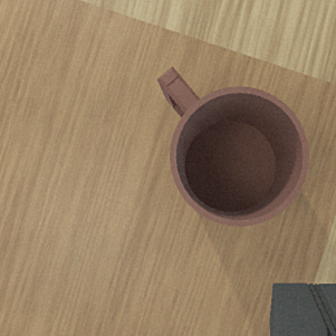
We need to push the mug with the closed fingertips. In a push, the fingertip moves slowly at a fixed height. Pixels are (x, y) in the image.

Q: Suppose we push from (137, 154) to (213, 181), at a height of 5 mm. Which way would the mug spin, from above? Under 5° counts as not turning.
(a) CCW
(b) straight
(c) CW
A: a
